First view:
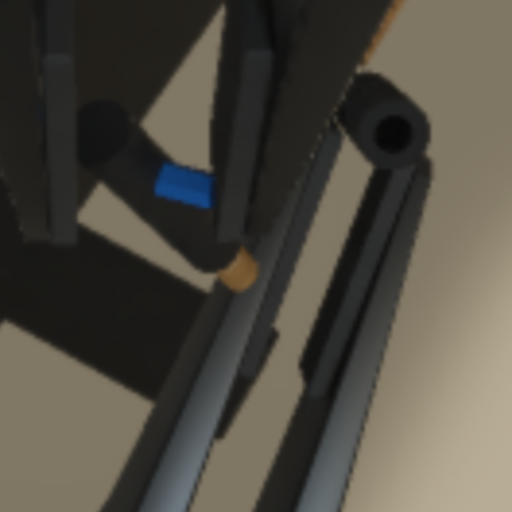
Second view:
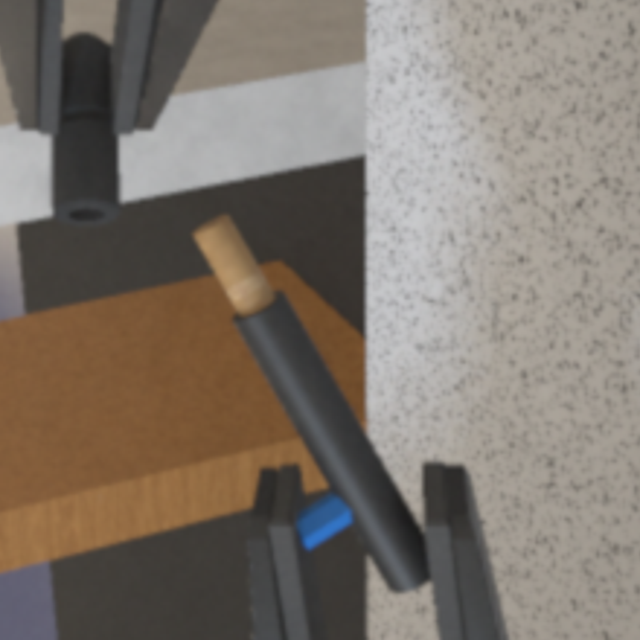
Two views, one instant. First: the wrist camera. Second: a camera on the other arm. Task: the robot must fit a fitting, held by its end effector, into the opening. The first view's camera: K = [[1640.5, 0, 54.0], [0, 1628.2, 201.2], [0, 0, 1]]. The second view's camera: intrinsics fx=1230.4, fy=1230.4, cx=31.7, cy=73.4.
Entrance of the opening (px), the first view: (393, 134)
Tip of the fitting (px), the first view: (240, 273)
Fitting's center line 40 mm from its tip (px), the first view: (105, 139)
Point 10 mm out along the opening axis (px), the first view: (408, 150)
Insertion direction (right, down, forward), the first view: [0.04, -0.21, 0.98]
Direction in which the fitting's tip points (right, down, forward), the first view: [0.40, 0.34, 0.85]
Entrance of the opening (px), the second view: (86, 215)
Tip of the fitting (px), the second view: (210, 224)
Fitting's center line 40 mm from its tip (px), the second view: (404, 558)
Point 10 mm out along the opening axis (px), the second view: (88, 295)
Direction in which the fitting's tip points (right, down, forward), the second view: [-0.50, -0.86, 0.02]
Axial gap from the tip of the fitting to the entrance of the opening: 8.0 mm
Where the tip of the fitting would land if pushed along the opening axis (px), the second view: (205, 153)
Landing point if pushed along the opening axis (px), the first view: (236, 255)
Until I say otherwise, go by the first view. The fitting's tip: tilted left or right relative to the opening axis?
Right
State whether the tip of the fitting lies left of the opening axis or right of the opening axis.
Left
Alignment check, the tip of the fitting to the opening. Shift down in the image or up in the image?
Up
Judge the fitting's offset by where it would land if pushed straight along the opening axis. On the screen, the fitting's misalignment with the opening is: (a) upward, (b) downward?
(b) downward
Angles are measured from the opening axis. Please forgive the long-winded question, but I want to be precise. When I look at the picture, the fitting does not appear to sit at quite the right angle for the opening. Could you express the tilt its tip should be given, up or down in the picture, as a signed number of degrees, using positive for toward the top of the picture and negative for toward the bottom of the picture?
+31°
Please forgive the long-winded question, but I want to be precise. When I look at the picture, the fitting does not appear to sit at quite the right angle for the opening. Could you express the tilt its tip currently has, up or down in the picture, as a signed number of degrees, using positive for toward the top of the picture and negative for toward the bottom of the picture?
-31°
